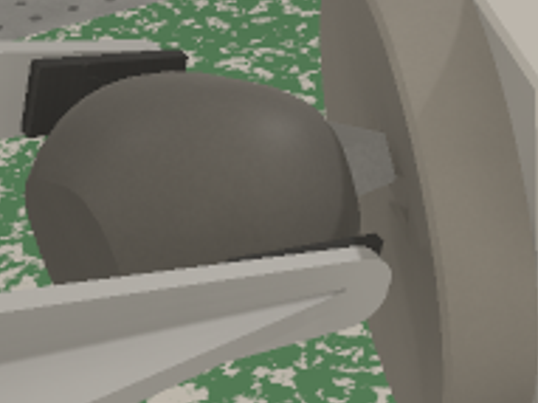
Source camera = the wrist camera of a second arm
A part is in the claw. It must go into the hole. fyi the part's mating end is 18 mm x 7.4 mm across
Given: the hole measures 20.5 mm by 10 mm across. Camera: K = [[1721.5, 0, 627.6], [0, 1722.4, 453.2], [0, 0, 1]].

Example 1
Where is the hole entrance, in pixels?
(389, 175)
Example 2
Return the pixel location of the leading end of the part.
(359, 148)
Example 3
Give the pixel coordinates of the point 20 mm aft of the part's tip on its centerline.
(245, 193)
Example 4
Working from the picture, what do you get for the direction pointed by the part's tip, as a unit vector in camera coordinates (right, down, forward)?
[0.74, -0.42, 0.53]
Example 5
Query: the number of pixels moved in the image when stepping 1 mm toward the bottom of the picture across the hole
6.7
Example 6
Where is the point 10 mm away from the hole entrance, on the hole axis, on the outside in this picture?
(324, 186)
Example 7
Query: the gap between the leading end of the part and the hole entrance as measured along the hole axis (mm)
3.8
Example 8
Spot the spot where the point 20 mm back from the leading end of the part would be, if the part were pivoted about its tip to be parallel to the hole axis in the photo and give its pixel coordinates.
(226, 170)
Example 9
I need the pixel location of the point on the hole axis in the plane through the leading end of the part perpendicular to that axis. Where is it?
(364, 179)
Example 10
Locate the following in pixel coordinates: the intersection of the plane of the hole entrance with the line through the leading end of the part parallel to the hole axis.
(383, 145)
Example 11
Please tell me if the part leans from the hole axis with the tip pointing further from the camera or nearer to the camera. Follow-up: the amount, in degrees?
19 degrees further
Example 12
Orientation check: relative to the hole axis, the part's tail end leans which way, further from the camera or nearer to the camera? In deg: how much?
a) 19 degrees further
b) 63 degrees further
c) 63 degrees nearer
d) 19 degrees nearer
d
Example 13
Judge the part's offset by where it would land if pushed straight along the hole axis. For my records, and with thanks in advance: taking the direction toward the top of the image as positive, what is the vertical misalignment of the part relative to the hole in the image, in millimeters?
+4.7 mm
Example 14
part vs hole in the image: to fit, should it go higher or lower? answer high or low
low
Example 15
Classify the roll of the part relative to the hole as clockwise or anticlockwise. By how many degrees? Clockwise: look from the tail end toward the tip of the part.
17 degrees anticlockwise
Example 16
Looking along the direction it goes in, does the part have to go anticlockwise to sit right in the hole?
No
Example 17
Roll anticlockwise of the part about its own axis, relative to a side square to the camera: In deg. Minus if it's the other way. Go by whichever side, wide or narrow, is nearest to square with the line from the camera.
-17
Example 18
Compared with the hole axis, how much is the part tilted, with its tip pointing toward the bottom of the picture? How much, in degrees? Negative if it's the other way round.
-11
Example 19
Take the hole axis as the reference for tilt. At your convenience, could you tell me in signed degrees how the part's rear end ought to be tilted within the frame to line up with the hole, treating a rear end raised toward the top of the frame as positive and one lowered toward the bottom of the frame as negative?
+11°
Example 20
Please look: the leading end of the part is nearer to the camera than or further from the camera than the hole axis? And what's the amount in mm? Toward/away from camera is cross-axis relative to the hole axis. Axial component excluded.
Unclear from this view: somewhere between 9.0 mm nearer and 2.0 mm further. I'd look again from closer, or from another side.
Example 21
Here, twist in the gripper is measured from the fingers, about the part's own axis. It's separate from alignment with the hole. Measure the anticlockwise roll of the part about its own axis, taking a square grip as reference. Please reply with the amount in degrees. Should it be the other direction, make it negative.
27
